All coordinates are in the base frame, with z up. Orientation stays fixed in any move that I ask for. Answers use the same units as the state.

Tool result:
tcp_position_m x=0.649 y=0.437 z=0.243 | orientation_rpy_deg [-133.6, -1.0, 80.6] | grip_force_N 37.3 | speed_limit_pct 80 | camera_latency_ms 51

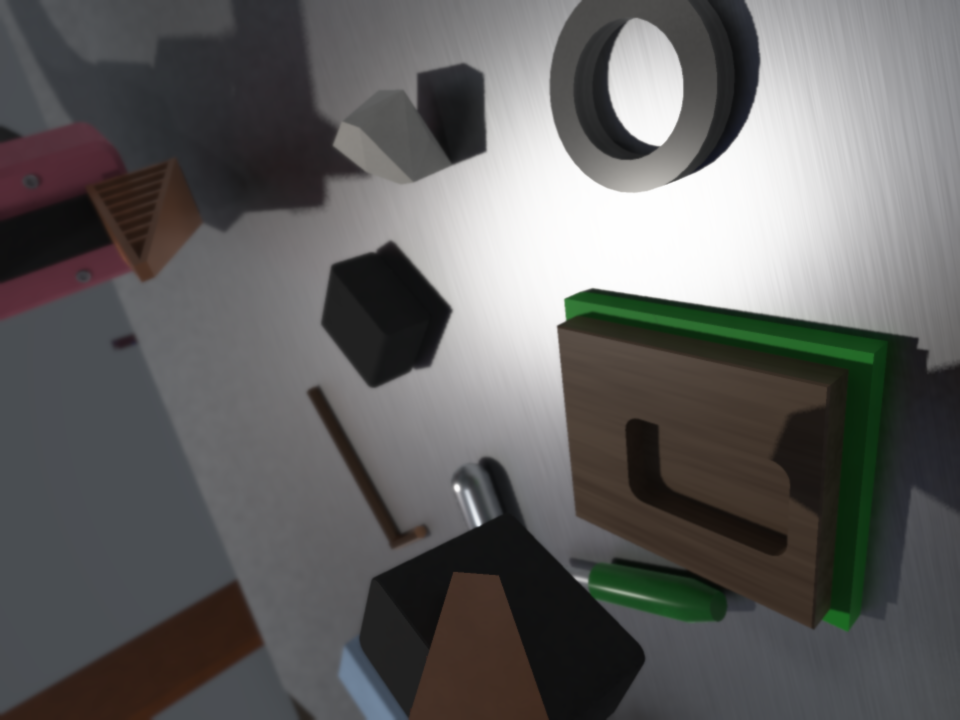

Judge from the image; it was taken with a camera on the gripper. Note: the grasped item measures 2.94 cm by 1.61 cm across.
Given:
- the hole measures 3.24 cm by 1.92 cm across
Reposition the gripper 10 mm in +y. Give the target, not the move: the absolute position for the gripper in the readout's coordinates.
x=0.649 y=0.447 z=0.243
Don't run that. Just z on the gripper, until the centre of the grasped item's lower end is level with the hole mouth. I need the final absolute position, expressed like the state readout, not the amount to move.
x=0.649 y=0.437 z=0.204
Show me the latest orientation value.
[-133.6, -1.0, 80.6]
